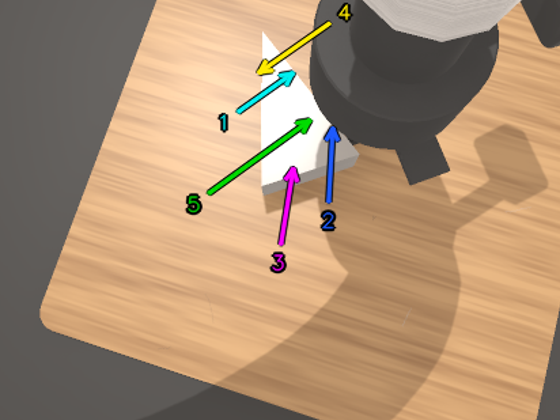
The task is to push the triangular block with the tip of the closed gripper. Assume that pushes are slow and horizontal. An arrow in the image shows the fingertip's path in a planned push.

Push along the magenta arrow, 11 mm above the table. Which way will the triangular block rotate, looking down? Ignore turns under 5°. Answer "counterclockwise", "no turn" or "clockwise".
no turn
